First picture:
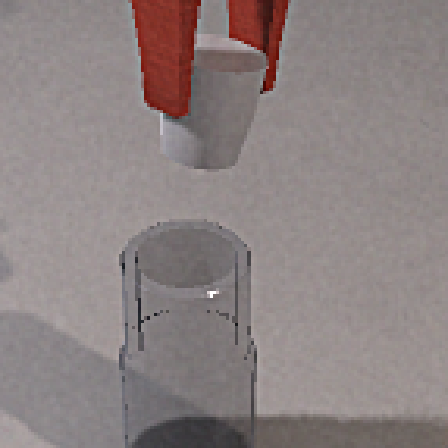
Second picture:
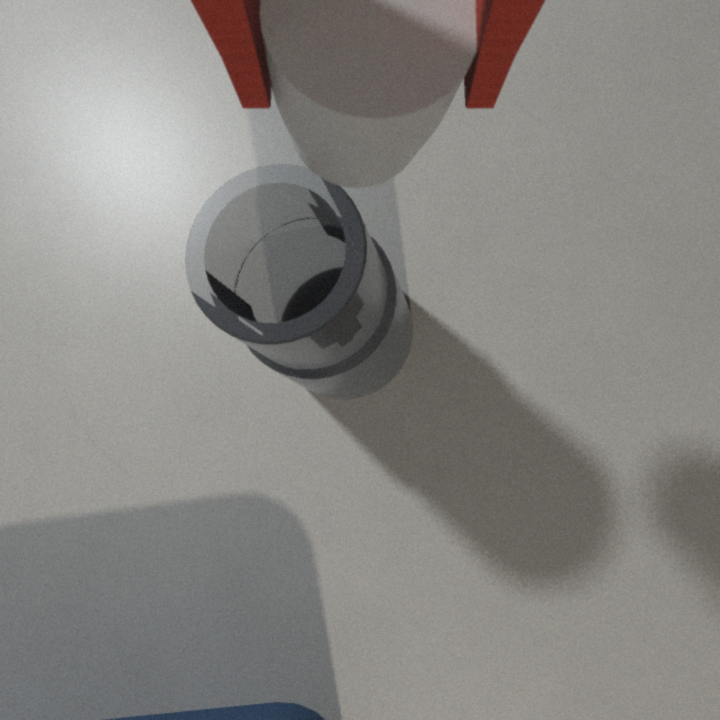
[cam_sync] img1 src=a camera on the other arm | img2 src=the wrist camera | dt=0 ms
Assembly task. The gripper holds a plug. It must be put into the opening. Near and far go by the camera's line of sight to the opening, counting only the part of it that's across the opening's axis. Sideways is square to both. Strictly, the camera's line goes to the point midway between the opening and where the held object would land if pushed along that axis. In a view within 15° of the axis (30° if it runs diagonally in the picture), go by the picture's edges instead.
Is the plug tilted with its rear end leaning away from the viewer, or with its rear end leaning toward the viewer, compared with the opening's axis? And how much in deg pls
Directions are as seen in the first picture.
9 degrees away
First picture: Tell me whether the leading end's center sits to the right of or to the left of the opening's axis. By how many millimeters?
4 mm right
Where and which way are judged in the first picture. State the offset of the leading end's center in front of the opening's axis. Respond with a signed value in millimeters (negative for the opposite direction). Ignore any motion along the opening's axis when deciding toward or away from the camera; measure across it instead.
-20
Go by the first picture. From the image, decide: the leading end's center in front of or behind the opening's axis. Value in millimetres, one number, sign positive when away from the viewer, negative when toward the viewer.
20
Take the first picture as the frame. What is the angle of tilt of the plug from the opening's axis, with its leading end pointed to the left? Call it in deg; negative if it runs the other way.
10
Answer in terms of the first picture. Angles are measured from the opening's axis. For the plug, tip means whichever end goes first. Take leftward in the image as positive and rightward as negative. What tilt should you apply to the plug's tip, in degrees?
-10°
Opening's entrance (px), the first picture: (186, 256)
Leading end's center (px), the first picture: (199, 153)
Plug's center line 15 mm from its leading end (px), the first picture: (209, 94)
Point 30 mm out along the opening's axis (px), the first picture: (183, 147)
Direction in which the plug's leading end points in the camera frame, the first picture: [-0.18, 0.88, 0.43]
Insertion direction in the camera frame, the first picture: [-0.02, 0.81, 0.58]
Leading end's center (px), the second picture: (355, 125)
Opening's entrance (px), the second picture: (273, 251)
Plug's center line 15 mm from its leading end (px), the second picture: (363, 67)
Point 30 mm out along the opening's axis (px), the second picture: (208, 178)
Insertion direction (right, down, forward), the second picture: [0.15, 0.16, 0.98]
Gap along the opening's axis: 16 mm
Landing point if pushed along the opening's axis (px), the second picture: (370, 170)
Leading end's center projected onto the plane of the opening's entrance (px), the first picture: (200, 207)
